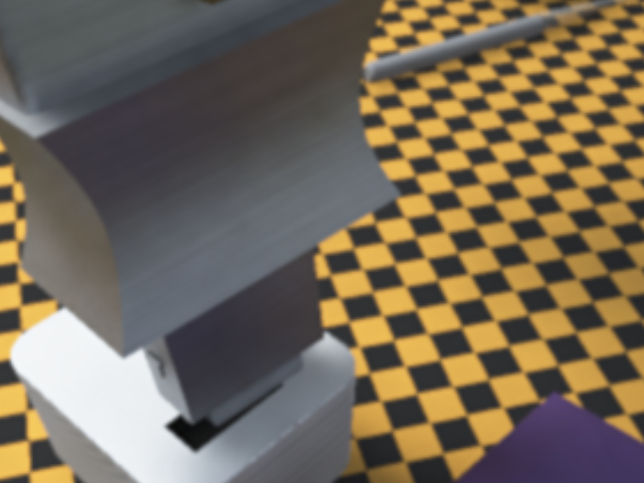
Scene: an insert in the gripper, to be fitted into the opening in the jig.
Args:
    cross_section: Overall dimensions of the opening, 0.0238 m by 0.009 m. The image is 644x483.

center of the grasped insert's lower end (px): (248, 388)
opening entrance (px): (224, 405)
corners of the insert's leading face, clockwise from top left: (194, 406), (277, 353), (301, 370), (217, 426)
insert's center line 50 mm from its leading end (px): (192, 152)
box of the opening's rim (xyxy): [165, 362, 281, 451]
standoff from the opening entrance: 1 mm
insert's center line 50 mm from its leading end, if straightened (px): (223, 168)
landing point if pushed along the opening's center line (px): (248, 391)
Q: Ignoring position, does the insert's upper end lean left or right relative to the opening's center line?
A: left
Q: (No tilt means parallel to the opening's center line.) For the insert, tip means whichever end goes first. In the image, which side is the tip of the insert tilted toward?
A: Right
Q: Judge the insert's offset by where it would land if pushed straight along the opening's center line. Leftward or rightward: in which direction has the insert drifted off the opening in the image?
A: Rightward
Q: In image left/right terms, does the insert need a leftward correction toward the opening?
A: Yes
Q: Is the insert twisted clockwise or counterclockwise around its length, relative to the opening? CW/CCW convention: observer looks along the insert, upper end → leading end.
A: clockwise
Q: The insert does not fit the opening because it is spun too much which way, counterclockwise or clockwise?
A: clockwise
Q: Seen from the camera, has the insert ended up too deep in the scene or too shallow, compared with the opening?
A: Too deep
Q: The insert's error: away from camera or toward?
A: Away from the camera.
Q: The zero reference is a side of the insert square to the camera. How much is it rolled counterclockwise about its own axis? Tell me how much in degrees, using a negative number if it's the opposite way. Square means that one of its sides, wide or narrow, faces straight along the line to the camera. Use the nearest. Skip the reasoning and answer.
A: 28
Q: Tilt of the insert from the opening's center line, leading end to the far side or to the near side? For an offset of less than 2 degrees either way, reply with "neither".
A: near side
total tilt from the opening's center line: 8 degrees
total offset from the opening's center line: 6 mm
